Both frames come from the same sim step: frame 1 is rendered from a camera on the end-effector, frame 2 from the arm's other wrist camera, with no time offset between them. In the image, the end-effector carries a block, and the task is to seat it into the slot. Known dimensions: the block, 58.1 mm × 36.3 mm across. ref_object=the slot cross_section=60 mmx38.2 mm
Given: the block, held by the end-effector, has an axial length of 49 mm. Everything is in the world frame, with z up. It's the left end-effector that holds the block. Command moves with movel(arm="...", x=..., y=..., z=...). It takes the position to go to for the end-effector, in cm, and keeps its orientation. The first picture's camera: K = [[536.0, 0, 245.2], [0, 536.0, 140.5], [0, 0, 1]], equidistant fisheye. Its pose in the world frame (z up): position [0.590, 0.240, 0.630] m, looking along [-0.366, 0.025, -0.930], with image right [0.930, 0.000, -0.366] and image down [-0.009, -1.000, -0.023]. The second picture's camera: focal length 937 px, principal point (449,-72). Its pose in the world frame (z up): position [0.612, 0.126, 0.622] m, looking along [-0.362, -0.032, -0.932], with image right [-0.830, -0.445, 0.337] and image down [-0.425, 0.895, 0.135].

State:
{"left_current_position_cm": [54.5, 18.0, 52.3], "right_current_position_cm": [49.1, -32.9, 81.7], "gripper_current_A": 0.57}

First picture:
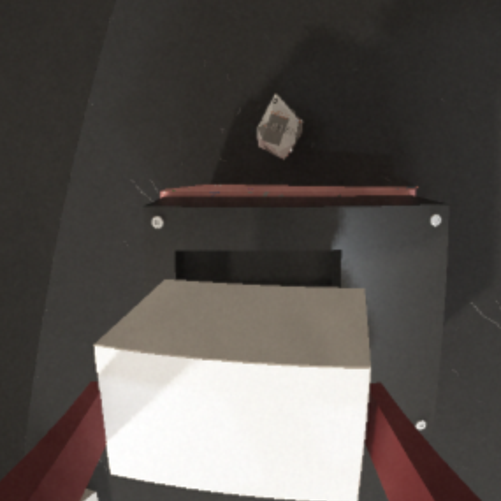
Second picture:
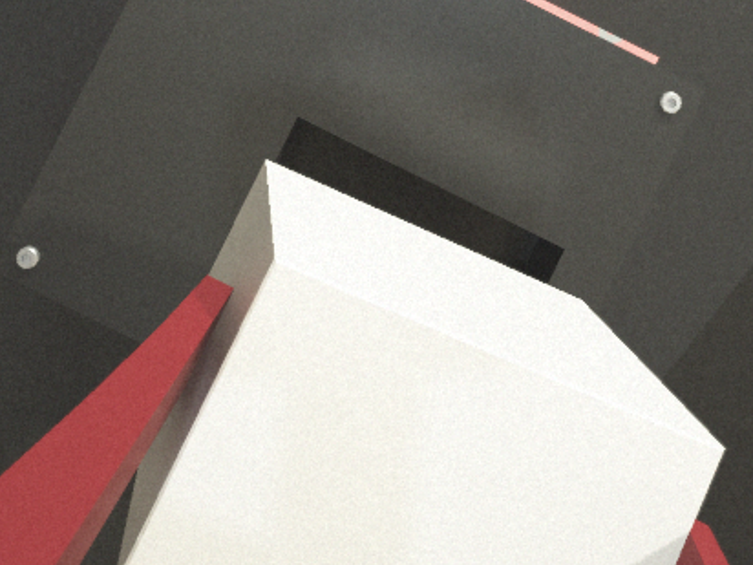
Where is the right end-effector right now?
[49.1, -32.9, 81.7]
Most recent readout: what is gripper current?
0.57 A
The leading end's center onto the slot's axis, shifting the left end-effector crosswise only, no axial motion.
movel(arm="left", x=54.4, y=18.2, z=52.3)
